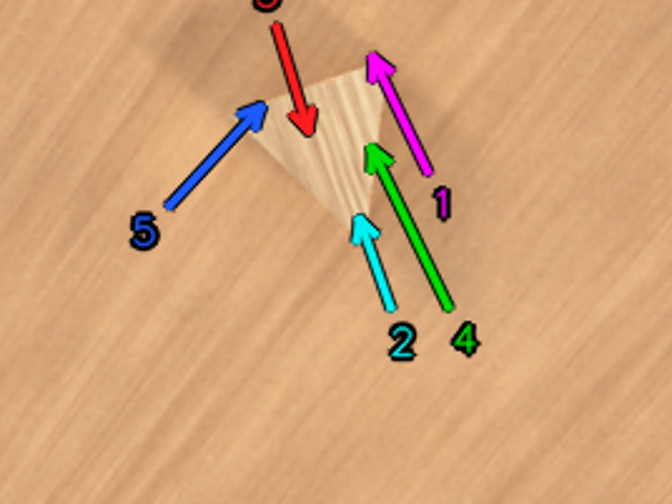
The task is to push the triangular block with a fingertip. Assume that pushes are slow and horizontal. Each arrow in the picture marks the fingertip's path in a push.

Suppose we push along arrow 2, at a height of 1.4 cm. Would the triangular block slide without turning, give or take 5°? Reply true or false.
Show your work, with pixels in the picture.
The push goes from (390, 308) to (359, 218).
In the picture, it goes mostly up.
The center of mass is at (330, 137).
The push's line passes through the center of mass.
Pushing up, through the center of mass, slides it with almost no turn.
Answer: true
